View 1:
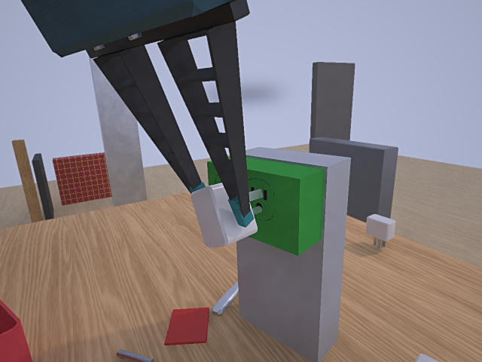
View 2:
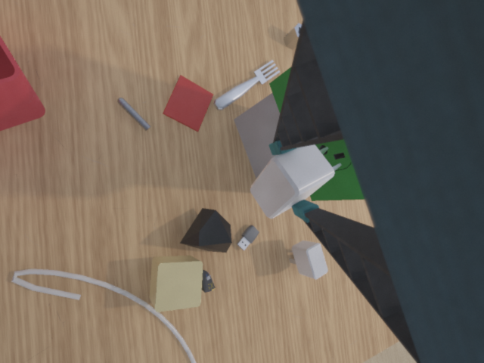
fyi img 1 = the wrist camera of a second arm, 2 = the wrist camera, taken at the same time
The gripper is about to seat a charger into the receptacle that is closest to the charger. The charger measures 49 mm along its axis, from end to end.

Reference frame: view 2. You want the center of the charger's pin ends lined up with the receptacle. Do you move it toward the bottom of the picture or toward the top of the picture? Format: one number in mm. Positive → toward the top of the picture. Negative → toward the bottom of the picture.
7.5
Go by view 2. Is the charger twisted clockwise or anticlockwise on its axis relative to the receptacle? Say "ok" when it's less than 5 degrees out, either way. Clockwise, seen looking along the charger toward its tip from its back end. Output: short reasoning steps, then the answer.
Across its tip, its midline runs from (320, 153) to (333, 171)
Matched to the receptacle, that would run from (323, 152) to (330, 173)
So it's rolled about 24° anticlockwise
So: Anticlockwise
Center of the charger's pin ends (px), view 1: (257, 201)
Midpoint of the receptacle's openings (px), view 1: (258, 199)
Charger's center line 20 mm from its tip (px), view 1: (238, 207)
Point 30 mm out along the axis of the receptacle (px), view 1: (231, 211)
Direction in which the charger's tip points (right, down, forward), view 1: [0.68, -0.18, 0.71]
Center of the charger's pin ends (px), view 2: (326, 162)
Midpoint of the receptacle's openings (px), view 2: (330, 148)
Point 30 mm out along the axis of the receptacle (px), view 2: (296, 163)
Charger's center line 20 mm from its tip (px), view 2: (305, 173)
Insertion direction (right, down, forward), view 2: [0.82, -0.36, 0.45]
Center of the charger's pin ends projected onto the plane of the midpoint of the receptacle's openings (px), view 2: (337, 157)
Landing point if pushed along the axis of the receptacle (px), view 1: (265, 197)
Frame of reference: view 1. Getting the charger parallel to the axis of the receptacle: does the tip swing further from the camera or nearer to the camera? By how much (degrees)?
1 degree nearer
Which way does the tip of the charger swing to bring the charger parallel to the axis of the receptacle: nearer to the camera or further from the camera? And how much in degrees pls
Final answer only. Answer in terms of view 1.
1 degree nearer
